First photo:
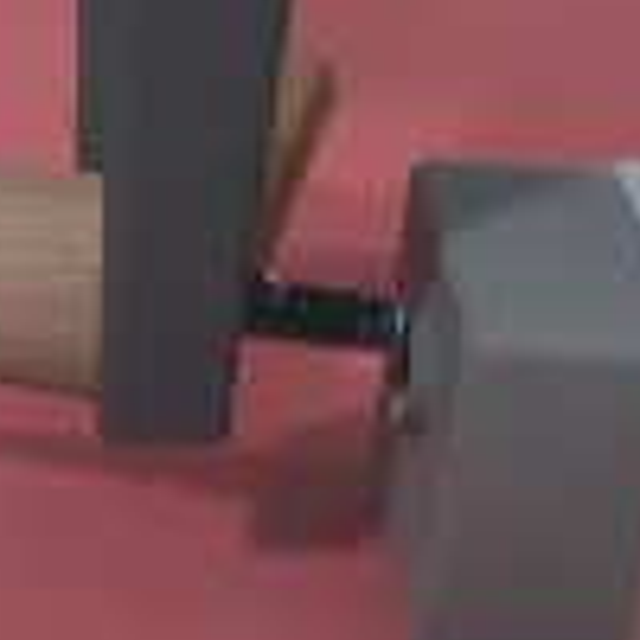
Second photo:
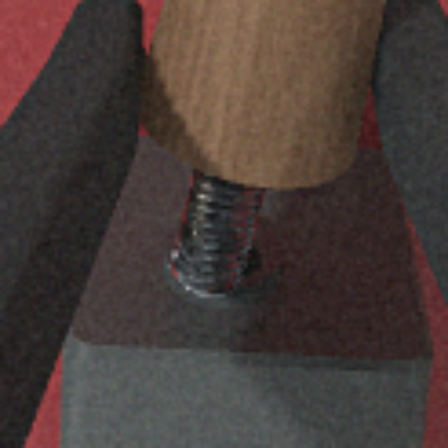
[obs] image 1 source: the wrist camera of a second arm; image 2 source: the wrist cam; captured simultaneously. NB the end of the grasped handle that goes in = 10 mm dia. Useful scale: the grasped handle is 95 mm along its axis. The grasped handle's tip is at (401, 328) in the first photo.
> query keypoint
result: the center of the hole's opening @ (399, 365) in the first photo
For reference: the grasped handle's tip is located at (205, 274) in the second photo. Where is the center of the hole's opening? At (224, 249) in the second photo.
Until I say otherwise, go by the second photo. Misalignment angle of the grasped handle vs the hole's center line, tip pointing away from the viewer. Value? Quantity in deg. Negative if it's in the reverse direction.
0
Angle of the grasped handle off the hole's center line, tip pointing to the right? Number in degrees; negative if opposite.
-10
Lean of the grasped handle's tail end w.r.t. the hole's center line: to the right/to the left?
Right
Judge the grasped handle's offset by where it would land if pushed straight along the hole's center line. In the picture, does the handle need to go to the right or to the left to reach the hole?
It needs to go to the right.
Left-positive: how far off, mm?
2 mm
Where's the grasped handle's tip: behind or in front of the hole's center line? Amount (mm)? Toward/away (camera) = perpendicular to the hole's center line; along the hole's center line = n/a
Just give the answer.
7 mm in front
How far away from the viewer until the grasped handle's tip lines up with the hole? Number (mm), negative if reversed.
7
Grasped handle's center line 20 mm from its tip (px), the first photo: (239, 306)
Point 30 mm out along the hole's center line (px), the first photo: (158, 356)
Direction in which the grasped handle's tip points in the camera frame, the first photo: [0.99, 0.13, 0.10]
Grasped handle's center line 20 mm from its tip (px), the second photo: (238, 144)
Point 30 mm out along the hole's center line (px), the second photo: (236, 52)
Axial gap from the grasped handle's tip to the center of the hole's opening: 1 mm
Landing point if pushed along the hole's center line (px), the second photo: (204, 280)
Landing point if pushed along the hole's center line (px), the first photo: (408, 329)
